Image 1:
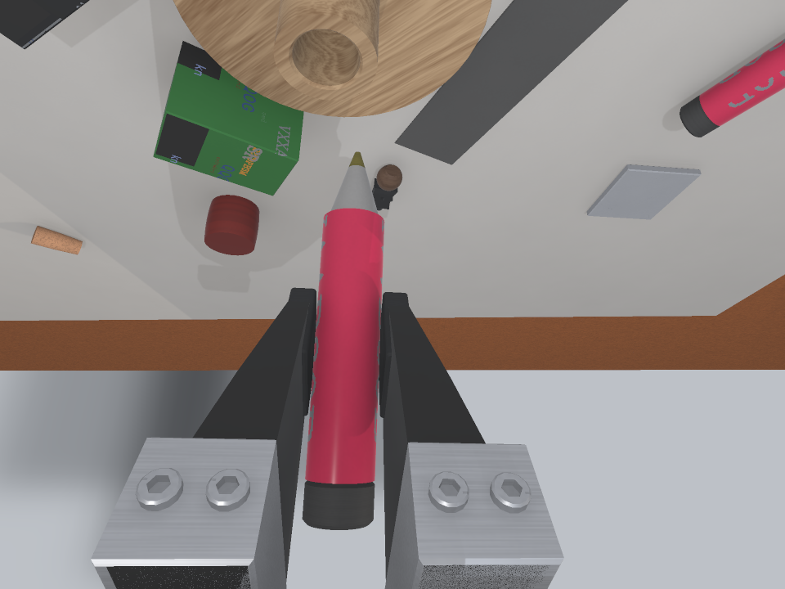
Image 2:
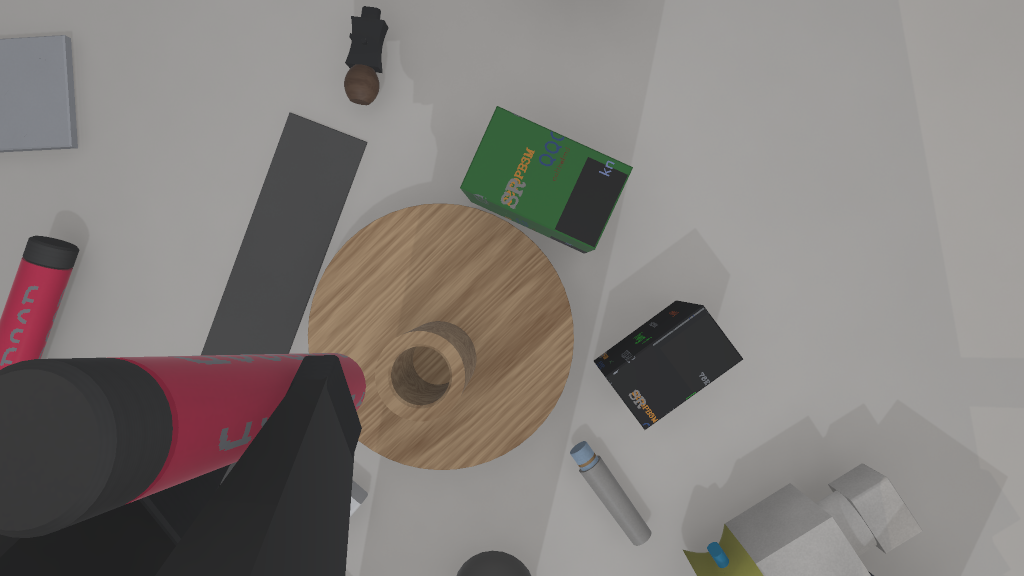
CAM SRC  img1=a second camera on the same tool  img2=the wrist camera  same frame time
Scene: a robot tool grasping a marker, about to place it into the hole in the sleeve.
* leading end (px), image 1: (357, 153)
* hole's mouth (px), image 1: (326, 61)
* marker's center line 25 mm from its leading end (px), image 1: (353, 232)
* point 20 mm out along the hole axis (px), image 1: (321, 112)
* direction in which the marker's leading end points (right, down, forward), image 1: [0.03, -0.97, 0.25]
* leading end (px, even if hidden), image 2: (359, 382)
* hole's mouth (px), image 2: (419, 376)
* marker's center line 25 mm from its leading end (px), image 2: (326, 388)
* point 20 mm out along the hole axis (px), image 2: (406, 389)
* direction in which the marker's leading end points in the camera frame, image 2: [0.03, 0.12, 0.99]
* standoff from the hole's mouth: 30 mm
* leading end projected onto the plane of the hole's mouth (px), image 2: (387, 364)
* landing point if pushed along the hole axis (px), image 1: (361, 76)
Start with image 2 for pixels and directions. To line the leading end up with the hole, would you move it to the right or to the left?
right
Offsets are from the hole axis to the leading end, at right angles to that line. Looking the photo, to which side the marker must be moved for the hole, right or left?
Right
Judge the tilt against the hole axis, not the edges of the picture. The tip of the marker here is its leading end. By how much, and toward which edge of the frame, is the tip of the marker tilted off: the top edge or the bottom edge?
8° toward the bottom edge
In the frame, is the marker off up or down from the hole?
up
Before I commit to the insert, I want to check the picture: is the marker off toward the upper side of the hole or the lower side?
It's off toward the upper side in the picture.
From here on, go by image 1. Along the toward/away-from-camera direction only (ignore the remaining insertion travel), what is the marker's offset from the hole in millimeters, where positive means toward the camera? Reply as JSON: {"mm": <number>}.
{"mm": -4}
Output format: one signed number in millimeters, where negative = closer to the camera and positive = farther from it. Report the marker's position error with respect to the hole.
4
